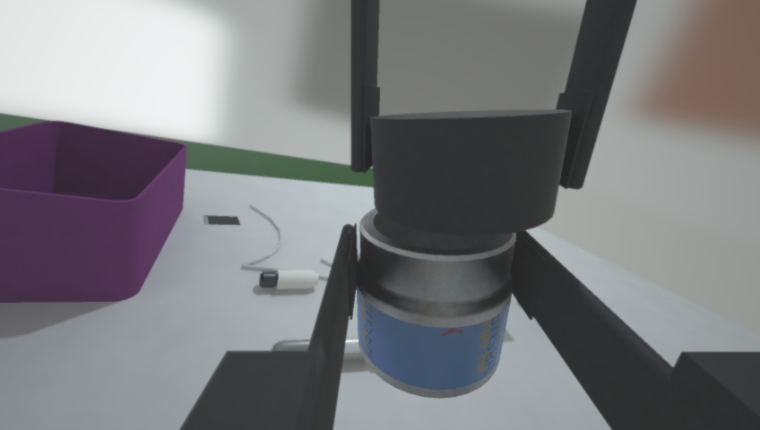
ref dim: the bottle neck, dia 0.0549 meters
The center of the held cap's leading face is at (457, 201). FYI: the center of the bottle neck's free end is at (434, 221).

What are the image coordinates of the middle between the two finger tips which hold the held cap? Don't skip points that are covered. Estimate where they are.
(457, 173)

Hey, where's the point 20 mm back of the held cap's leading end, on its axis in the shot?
(461, 145)

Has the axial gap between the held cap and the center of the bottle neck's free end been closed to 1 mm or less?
no

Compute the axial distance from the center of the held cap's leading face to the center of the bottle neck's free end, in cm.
0.68

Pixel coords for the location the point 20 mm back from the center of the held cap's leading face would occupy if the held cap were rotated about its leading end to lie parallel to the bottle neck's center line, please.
(463, 145)

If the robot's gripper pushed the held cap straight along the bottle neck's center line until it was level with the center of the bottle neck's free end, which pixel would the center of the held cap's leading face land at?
(456, 219)

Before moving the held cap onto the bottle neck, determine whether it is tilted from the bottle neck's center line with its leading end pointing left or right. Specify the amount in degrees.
2 deg right

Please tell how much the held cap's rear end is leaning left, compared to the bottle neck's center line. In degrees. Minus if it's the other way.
+2

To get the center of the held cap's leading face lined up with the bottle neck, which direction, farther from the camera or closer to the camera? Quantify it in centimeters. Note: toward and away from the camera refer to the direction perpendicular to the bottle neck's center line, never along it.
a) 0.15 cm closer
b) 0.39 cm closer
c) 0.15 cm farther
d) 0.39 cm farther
b

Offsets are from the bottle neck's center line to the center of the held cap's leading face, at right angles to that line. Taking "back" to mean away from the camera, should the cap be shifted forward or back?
forward
